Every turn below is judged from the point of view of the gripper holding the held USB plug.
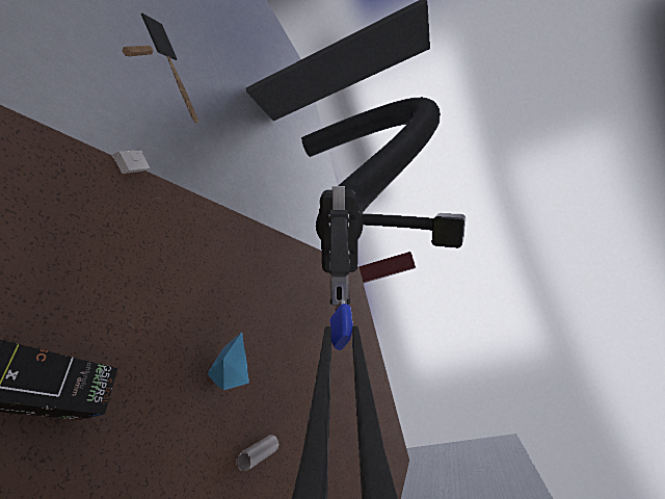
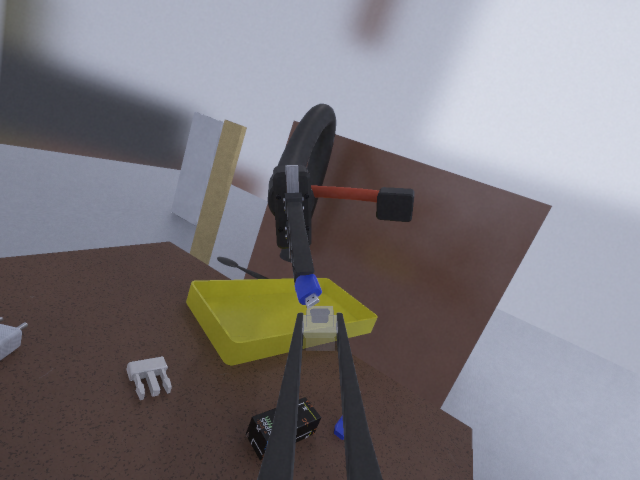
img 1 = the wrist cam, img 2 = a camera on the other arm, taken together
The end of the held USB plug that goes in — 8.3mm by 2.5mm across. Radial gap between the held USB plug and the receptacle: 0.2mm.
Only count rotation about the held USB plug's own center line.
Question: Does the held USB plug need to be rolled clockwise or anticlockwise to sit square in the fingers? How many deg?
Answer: 32 degrees anticlockwise
